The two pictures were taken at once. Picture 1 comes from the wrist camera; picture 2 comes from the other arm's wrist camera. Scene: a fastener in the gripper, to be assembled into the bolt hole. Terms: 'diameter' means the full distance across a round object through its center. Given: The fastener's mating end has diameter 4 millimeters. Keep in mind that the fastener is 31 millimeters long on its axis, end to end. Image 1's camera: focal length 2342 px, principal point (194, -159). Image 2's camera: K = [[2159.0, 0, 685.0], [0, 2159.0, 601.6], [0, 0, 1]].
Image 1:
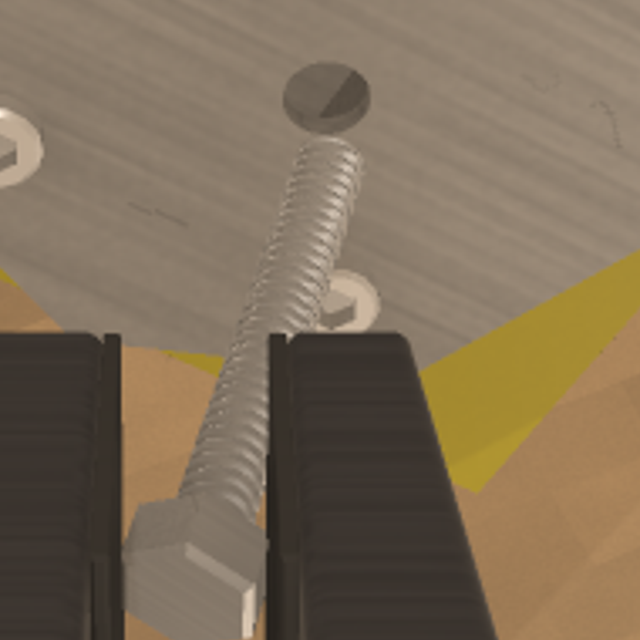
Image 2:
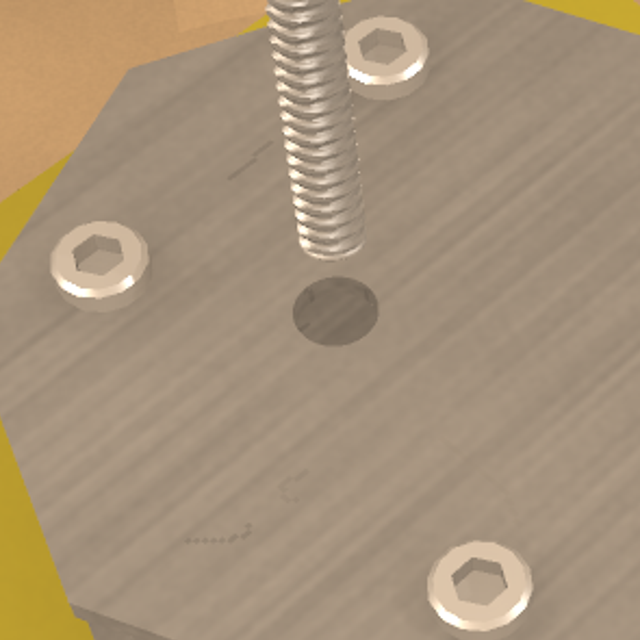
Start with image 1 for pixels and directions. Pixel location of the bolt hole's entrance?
(326, 98)
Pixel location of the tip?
(331, 160)
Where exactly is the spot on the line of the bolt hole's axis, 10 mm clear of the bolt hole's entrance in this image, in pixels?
(334, 206)
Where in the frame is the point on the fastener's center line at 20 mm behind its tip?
(243, 426)
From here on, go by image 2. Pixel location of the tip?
(333, 242)
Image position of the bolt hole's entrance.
(335, 311)
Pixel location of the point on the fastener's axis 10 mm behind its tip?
(314, 90)
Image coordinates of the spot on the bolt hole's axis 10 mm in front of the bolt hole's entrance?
(316, 203)
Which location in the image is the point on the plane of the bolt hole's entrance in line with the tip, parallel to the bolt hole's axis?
(345, 312)
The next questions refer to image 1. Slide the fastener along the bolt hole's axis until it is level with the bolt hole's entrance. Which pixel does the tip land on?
(326, 89)
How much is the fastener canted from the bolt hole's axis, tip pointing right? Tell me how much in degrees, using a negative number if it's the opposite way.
15.1
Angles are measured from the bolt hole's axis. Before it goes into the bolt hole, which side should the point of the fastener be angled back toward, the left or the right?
It should be angled back toward the left.
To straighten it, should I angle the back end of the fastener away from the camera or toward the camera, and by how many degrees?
Toward the camera, 3.1 degrees
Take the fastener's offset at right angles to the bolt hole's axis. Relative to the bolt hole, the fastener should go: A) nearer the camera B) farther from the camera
B
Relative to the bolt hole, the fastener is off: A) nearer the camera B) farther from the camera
A
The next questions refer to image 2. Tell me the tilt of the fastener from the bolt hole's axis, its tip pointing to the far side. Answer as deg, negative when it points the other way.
-15.3
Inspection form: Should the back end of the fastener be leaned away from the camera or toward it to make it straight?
The back end should be leaned 15.3° toward the camera.
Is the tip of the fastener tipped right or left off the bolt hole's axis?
left
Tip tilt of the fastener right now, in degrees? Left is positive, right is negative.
+2.3°
